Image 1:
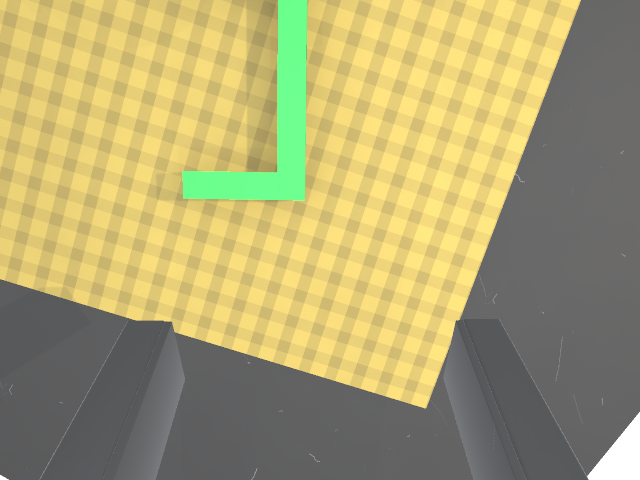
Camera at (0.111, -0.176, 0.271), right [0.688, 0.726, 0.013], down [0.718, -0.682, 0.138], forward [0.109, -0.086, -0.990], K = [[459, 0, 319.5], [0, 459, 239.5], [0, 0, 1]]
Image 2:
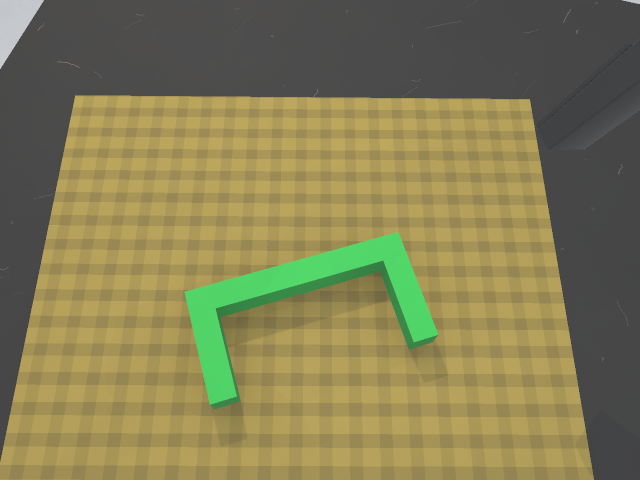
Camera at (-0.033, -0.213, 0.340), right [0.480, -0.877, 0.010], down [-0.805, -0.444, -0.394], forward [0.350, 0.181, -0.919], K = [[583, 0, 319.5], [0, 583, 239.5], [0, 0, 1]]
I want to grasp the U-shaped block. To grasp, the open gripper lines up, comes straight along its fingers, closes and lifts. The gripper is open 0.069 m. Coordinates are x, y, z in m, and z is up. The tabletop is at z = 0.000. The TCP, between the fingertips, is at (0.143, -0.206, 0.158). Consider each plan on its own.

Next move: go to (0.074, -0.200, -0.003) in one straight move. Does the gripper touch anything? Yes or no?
Yes

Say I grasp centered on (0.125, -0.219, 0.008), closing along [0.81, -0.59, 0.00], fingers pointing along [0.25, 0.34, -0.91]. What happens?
A finger hits the U-shaped block on the way in.

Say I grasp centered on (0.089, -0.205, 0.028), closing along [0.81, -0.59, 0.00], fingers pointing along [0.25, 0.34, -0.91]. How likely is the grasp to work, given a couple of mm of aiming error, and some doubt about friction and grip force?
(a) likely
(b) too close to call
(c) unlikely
c

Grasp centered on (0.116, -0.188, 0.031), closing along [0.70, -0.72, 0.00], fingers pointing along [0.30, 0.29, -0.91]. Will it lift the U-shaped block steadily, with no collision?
No.

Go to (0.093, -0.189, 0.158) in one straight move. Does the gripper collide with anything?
No.

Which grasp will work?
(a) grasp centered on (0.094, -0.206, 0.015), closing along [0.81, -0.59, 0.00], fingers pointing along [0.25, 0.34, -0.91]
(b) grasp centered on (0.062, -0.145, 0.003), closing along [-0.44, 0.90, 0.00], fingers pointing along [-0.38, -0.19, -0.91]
(a)
